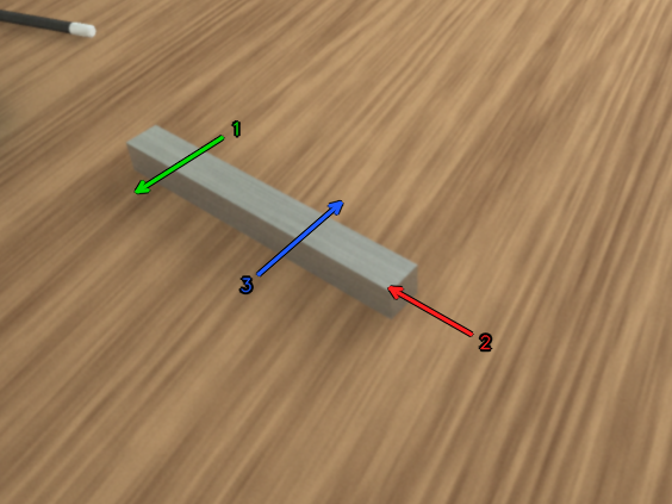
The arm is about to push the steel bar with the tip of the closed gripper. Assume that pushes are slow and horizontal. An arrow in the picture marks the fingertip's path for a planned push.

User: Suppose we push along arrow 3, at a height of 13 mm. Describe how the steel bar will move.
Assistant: It slides, and turns counterclockwise by about 30° (seen from above).
